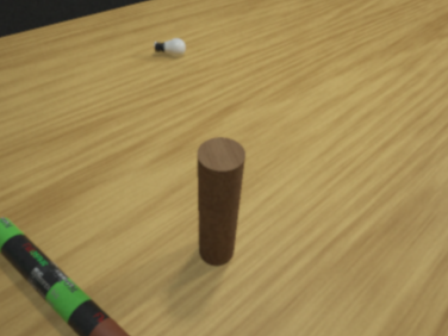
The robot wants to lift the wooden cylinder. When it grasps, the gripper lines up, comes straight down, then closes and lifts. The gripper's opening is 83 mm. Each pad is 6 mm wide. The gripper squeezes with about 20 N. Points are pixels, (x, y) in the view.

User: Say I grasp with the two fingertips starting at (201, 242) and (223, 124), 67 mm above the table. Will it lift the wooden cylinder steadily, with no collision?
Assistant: Yes.
